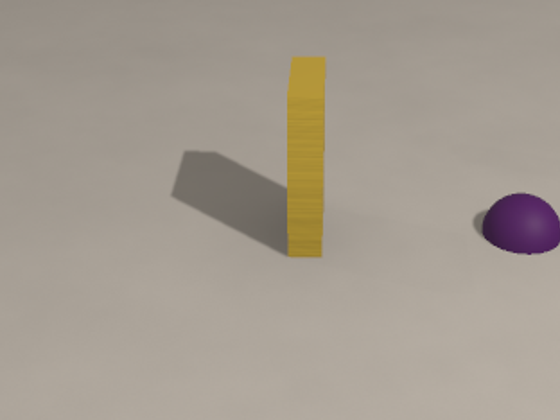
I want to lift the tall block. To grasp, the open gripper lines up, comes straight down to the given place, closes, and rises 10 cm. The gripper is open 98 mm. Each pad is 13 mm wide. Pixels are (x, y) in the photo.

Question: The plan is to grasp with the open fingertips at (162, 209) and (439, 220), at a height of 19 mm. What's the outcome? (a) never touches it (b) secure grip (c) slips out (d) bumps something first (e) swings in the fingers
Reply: b
